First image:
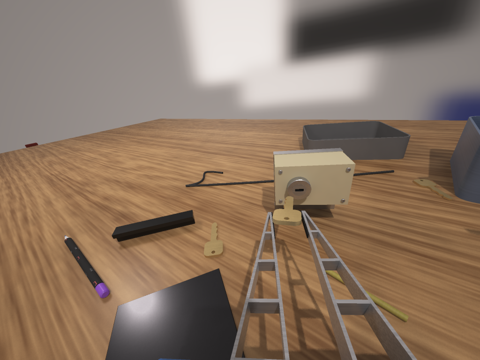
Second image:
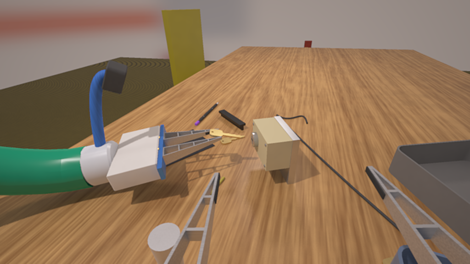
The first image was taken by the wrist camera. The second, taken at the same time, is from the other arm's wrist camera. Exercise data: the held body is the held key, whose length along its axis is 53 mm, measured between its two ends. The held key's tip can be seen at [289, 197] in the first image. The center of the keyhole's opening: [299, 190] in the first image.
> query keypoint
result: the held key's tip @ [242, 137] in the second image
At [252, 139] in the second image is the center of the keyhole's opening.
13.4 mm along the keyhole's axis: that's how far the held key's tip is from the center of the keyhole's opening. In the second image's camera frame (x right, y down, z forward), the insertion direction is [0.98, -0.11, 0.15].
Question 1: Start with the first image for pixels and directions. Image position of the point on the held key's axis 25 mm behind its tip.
[288, 207]
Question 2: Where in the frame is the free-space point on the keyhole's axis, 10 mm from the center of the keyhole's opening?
[300, 195]
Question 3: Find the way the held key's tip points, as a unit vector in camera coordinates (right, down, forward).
[0.28, -0.26, 0.92]
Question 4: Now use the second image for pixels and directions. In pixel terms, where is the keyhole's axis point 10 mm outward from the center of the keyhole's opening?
[246, 140]
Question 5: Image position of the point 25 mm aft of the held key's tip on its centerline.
[227, 134]
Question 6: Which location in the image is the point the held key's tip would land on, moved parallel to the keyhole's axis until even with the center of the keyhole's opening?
[250, 136]
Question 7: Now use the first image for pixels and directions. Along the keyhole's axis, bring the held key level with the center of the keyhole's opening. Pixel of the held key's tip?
[287, 190]
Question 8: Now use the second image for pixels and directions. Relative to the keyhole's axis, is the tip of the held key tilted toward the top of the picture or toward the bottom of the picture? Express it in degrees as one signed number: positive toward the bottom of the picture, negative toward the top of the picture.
15
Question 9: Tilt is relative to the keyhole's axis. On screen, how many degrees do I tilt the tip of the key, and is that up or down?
15°, up
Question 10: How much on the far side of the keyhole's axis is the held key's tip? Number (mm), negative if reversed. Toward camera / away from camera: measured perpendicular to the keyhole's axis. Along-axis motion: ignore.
9.4
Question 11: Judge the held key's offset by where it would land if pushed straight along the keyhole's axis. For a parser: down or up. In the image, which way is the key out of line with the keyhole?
up
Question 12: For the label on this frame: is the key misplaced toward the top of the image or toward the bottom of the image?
Top
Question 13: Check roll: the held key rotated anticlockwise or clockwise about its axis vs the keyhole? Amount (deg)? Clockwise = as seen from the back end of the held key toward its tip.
Can't tell exactly from this view: probably between 24 degrees clockwise and 10 degrees anticlockwise. I'd look again from closer, or from another side.
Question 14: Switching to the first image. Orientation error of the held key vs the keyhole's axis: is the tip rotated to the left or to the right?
right
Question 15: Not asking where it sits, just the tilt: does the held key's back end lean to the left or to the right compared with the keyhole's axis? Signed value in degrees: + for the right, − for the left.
-5
